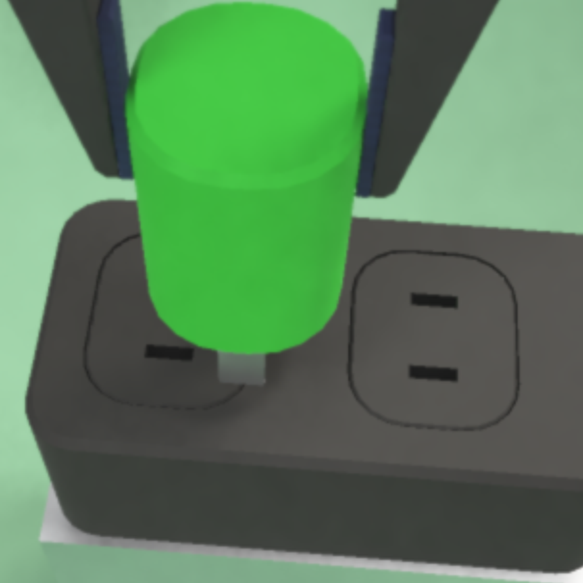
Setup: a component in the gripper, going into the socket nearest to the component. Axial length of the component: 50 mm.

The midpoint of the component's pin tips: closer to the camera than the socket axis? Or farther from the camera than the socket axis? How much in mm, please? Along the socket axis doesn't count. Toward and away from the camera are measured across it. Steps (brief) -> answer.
Leading end at (245, 342), socket at (174, 316)
Gap along the axis ≈ 2.5 mm
Pushed straight in, it lands at (245, 351)
Its miss has a component of 38.6 px closer to the camera
Scale that way ≈ 5.76 px/mm
Offset = 38.6 / 5.76 = 6.7 mm
Final answer: Closer, 6.7 mm

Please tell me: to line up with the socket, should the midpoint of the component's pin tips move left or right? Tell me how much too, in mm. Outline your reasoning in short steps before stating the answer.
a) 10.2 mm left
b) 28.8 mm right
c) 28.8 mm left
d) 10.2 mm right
Leading end at (245, 342), socket at (174, 316)
Gap along the axis ≈ 2.5 mm
Pushed straight in, it lands at (245, 351)
Its miss has a component of 69.5 px right
Scale that way ≈ 6.83 px/mm
Offset = 69.5 / 6.83 = 10.2 mm
Final answer: a

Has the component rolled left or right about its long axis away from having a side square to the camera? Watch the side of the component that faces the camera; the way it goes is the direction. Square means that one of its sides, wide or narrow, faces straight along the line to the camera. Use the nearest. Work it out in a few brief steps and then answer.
Across its leading end, its midline runs from (224, 340) to (267, 344)
Square to the camera, that would run from (223, 342) to (267, 342)
So it's rolled about 5° left
Final answer: Left
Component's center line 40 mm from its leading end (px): (247, 149)
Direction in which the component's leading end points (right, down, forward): [-0.02, 0.46, 0.89]
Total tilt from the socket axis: 0 deg
